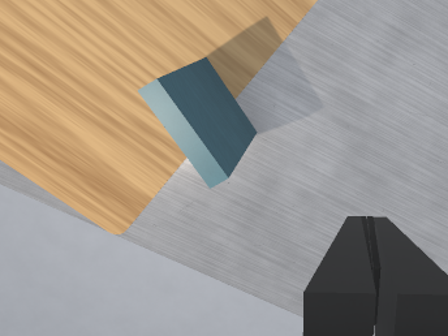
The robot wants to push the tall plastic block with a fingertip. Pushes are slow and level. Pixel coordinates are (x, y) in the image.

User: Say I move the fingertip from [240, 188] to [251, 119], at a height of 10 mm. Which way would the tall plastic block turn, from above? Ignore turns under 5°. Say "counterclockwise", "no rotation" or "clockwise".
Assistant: counterclockwise
